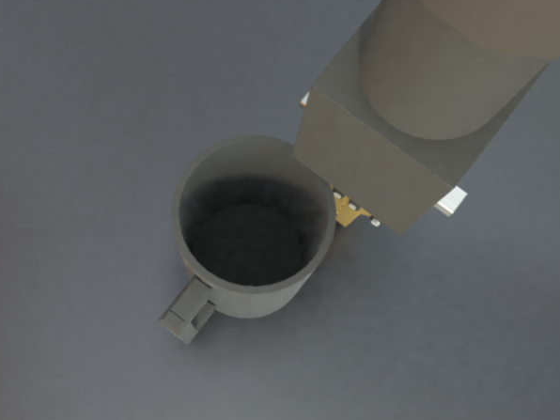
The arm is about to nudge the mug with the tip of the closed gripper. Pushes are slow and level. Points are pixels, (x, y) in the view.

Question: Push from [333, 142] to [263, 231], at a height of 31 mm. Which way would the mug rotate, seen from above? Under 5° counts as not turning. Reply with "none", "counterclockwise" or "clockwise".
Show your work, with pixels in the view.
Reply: In the view, it goes mostly down.
The center of mass is at [242, 250]. Projected to the push's height, it's at [241, 255].
The push's line passes through the center of mass.
Pushing down, through the center of mass, slides it with almost no turn.
Answer: none
